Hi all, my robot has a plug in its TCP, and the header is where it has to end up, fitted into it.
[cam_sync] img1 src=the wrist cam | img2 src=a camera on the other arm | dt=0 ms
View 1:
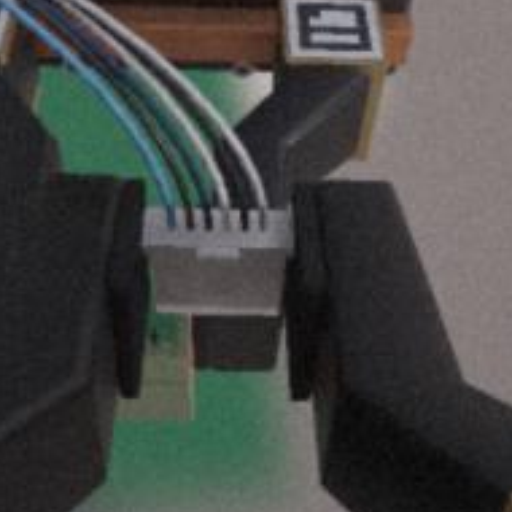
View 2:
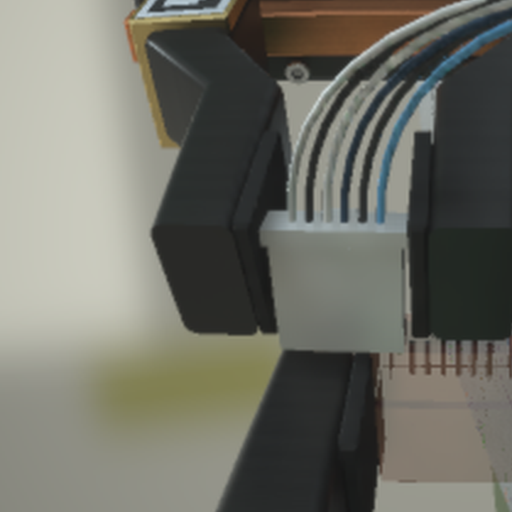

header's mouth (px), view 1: (113, 322)
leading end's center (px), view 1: (217, 299)
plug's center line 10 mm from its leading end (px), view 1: (217, 258)
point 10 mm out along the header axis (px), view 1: (104, 282)
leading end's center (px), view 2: (344, 342)
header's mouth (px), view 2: (451, 332)
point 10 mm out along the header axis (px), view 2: (451, 263)
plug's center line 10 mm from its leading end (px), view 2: (339, 271)
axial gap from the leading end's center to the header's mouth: 0.08 cm
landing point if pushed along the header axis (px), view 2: (344, 347)
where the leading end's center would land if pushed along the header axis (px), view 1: (217, 302)

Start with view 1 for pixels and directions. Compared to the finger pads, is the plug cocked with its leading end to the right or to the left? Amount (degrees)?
0 degrees

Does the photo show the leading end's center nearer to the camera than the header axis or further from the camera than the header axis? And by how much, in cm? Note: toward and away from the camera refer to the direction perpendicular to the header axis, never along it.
further, 0.18 cm

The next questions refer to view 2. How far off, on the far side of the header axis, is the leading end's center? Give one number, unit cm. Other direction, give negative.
-0.23

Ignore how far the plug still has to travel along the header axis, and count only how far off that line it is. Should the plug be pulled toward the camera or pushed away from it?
pushed
